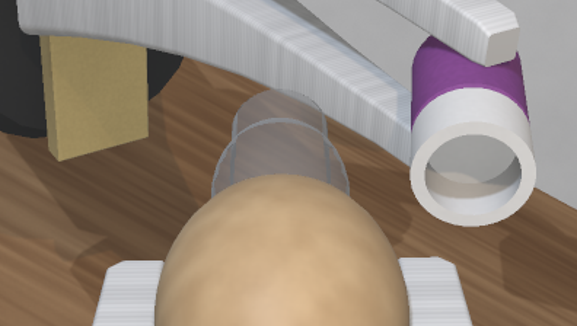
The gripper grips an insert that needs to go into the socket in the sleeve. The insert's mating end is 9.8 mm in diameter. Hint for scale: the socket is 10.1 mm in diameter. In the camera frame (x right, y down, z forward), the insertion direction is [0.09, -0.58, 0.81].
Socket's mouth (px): [472, 175]
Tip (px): [279, 128]
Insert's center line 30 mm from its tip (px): [281, 318]
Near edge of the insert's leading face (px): [279, 89]
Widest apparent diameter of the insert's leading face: 90 px
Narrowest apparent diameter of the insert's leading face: 76 px
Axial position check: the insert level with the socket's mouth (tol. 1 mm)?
Yes
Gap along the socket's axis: 0.0007 m
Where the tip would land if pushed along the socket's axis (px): [280, 125]
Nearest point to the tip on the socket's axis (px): [473, 179]
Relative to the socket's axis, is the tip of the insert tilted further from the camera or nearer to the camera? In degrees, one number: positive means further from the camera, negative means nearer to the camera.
-1
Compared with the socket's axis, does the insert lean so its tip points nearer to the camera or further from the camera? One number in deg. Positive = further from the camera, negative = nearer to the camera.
-1
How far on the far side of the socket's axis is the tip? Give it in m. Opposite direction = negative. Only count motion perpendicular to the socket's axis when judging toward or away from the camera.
-0.0050
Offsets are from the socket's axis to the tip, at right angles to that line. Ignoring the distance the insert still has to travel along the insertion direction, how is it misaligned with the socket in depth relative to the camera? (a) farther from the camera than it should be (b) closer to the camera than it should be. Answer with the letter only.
b
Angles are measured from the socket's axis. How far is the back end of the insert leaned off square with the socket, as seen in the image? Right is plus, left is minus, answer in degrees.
6°
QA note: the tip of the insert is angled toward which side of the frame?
Left
